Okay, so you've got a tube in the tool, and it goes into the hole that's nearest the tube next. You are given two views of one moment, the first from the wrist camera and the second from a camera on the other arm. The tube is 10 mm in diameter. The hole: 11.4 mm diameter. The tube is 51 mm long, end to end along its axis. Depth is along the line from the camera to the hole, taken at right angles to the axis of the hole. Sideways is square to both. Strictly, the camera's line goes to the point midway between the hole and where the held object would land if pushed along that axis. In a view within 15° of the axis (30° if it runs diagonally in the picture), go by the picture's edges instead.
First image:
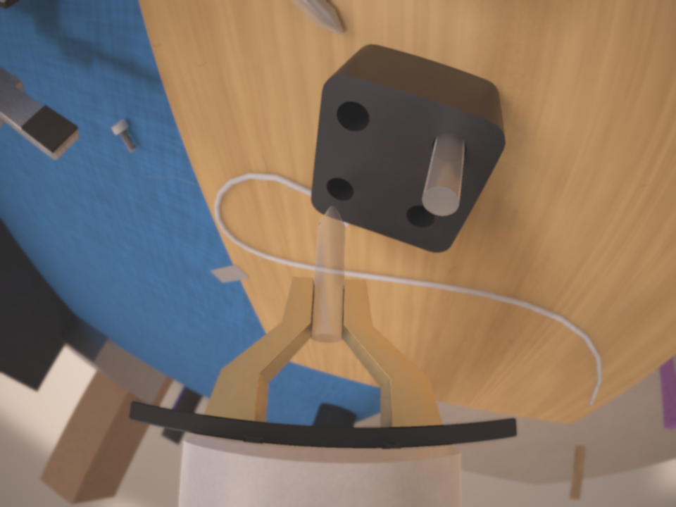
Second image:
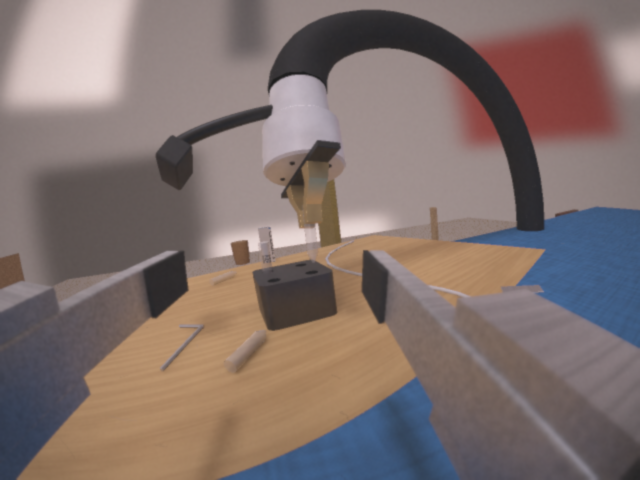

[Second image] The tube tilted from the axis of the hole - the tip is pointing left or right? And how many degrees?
left, 1°

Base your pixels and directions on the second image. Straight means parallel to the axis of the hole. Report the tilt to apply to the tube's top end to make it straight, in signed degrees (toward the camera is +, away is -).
+19°

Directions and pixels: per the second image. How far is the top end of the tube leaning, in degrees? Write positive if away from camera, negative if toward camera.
+19°

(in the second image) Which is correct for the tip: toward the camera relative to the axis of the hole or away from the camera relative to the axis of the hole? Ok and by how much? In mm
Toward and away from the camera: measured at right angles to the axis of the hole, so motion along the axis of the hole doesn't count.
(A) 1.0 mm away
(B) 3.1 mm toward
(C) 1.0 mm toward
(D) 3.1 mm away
A

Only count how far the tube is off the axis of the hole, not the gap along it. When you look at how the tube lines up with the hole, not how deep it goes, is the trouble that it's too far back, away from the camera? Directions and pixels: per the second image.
Yes
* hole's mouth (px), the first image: (339, 189)
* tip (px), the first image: (332, 207)
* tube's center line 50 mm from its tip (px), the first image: (326, 334)
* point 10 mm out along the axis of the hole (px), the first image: (331, 205)
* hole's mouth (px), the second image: (311, 272)
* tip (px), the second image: (313, 262)
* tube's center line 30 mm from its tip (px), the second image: (310, 229)
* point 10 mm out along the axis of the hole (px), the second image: (310, 261)
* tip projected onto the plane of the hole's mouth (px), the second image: (314, 271)
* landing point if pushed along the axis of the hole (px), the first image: (339, 195)
